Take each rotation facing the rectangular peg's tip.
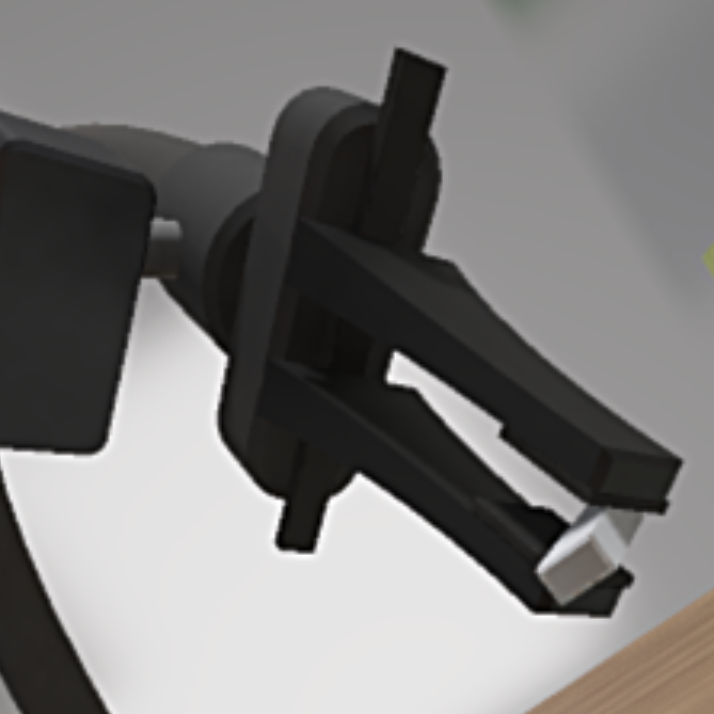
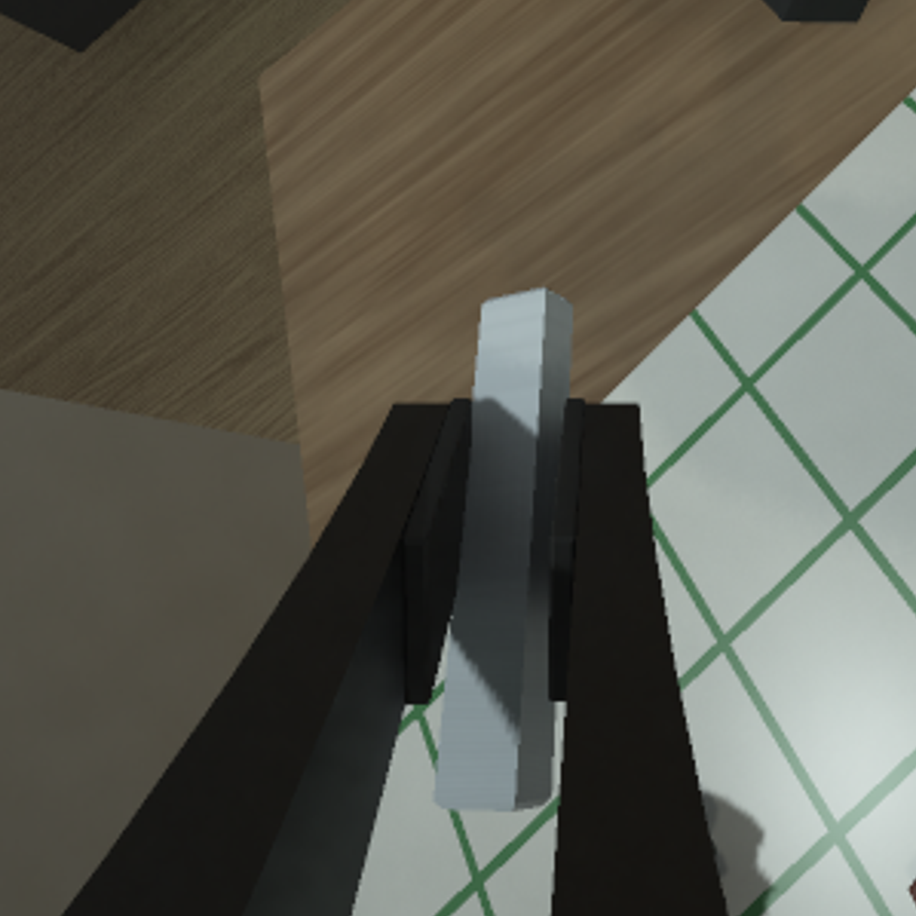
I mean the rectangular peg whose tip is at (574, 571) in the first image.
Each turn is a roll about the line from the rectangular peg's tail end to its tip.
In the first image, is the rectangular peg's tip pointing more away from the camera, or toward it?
Toward
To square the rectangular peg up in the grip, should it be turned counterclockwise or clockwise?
Counterclockwise
